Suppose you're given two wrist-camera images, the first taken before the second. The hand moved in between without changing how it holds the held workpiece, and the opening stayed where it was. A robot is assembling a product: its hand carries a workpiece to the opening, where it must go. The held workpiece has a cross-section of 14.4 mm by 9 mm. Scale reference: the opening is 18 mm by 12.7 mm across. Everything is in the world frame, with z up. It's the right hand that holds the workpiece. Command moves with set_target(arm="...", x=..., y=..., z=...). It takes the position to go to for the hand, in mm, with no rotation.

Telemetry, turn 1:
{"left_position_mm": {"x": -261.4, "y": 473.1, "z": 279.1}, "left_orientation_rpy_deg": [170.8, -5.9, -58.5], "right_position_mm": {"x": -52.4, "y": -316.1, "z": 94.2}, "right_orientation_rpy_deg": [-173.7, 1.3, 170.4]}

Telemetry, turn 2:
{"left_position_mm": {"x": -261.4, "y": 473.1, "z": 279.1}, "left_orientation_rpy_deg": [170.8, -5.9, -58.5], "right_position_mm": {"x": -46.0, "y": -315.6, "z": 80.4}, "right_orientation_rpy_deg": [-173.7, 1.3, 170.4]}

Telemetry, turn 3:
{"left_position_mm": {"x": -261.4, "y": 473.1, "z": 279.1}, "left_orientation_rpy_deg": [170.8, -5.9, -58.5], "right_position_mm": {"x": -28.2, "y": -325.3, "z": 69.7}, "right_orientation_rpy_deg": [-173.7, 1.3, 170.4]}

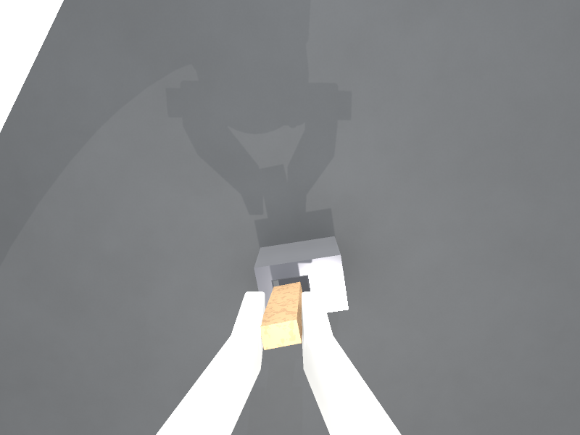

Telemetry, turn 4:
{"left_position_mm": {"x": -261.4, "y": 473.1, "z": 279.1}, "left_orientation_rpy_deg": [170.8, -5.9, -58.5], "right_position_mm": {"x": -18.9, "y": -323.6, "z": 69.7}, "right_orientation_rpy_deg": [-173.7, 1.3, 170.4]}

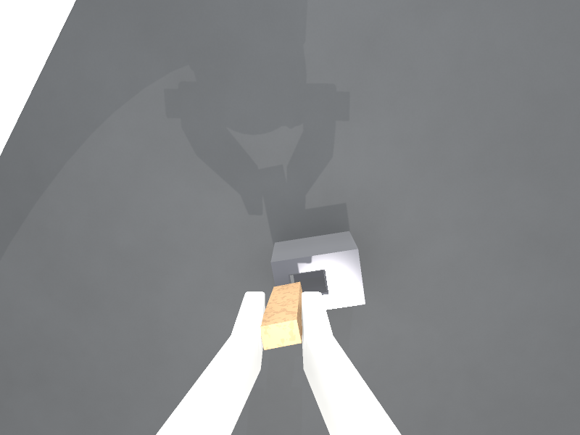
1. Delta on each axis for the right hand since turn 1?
{"x": 33.5, "y": -7.5, "z": -24.5}

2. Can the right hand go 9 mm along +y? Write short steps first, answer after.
Now at {"x": -18.9, "y": -323.6, "z": 69.7}
Move by {"x": 0.0, "y": 9.0, "z": 0.0}
x: -18.9 + 0.0 = -18.9
y: -323.6 + 9.0 = -314.6
z: 69.7 + 0.0 = 69.7
Answer: set_target(arm="right", x=-18.9, y=-314.6, z=69.7)
